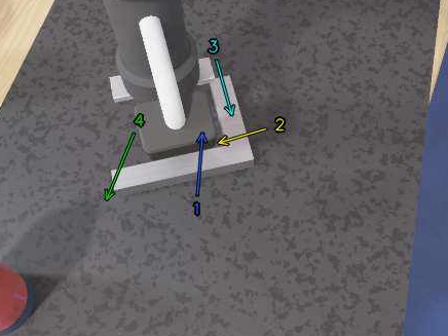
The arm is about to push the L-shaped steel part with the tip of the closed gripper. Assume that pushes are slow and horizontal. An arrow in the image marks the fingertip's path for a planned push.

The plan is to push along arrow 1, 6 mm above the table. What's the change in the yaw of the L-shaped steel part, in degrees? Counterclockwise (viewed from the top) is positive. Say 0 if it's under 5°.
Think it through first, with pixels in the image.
The push goes from [197, 195] to [202, 133].
In the image, it goes mostly up.
The center of mass is at [200, 147].
The push's line passes through the center of mass.
Pushing up, through the center of mass, slides it with almost no turn.
Answer: 0
